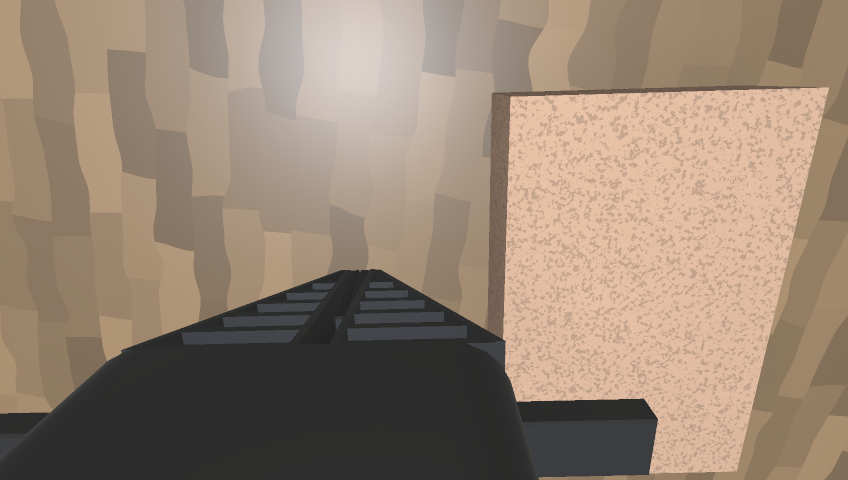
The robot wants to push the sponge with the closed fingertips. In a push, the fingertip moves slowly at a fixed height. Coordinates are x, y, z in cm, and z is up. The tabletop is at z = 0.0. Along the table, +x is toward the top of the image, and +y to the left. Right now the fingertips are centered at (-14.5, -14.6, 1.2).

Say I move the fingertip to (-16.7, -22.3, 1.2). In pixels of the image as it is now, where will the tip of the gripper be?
(621, 359)

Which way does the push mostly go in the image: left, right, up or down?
right

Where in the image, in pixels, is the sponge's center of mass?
(616, 286)

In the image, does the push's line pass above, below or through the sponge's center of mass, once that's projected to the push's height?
Below it

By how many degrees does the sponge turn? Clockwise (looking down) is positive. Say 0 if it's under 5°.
-29
